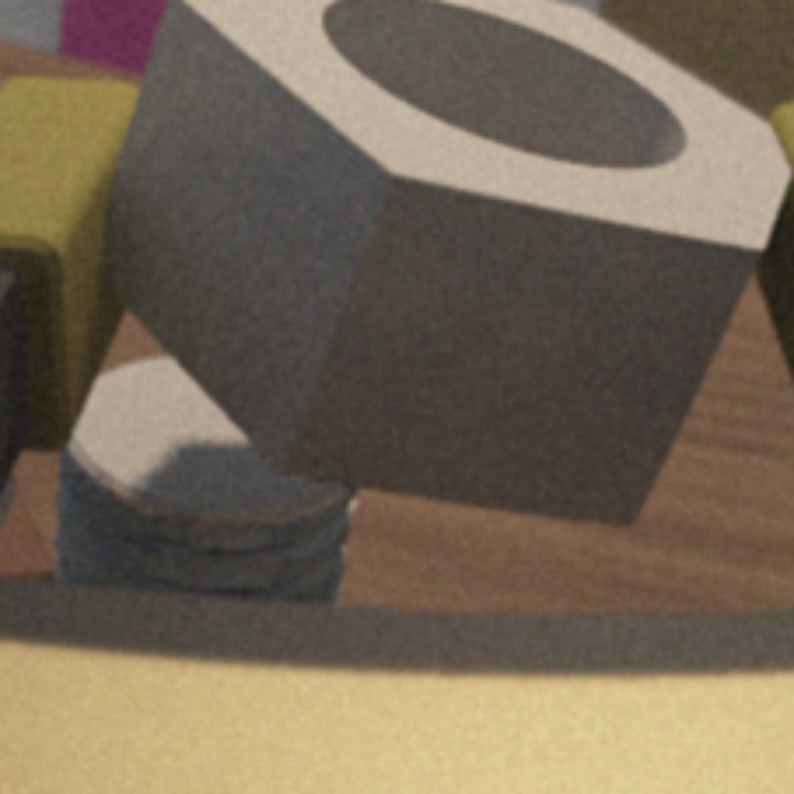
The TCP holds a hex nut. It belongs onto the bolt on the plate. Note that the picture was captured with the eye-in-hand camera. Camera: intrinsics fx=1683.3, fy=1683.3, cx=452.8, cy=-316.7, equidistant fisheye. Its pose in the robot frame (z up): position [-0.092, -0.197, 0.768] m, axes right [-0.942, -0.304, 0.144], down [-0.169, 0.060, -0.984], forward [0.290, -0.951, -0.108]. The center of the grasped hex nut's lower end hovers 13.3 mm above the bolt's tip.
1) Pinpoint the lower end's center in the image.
(404, 338)

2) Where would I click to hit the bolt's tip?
(213, 427)

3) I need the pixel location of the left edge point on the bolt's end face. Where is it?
(74, 405)

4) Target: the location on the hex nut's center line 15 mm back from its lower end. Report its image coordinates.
(493, 108)

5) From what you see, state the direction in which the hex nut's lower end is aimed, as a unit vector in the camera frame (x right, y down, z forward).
[-0.33, 0.94, 0.11]

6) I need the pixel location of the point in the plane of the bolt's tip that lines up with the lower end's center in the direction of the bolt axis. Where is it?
(375, 524)

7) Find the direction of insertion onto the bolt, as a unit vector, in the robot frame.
[0.00, 0.00, -1.00]

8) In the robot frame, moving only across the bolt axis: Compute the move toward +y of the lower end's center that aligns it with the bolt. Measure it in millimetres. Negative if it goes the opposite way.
-5

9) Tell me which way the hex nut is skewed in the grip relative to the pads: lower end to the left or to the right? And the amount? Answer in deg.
left, 17°

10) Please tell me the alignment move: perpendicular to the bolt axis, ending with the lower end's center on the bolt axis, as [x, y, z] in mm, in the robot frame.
[12.9, -4.6, 0.0]

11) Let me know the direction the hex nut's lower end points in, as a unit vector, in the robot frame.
[0.18, 0.05, -0.98]

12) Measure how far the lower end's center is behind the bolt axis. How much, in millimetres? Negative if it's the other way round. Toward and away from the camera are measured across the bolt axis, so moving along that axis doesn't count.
-9

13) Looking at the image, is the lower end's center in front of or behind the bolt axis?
in front

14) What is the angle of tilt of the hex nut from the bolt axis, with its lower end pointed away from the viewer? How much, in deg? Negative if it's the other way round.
0

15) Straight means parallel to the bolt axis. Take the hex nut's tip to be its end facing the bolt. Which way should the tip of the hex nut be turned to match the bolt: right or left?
Right

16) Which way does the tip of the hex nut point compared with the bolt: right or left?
Left
